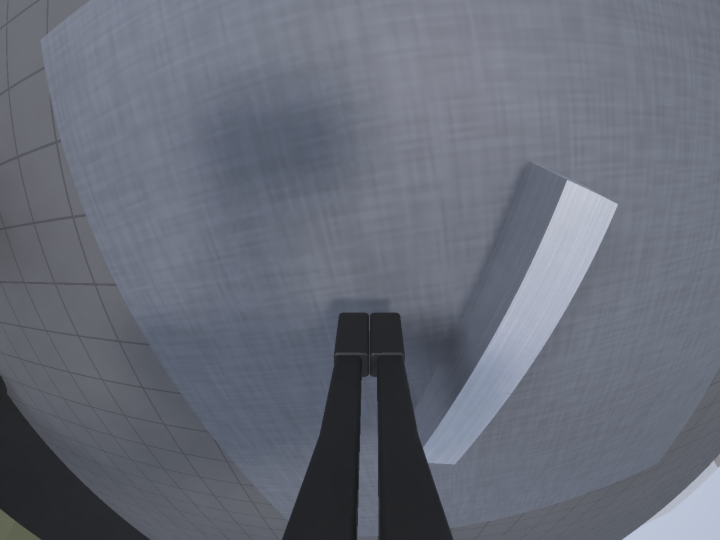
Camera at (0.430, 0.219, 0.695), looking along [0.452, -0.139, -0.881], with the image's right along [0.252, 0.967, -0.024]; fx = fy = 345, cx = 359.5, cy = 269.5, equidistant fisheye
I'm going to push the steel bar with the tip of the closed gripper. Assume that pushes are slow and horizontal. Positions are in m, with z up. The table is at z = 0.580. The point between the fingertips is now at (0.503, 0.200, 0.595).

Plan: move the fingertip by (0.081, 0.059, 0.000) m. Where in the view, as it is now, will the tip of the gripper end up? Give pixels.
(518, 419)

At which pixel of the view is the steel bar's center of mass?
(494, 344)

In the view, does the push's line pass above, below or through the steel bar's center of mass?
Below it

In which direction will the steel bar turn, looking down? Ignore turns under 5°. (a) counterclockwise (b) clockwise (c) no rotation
a
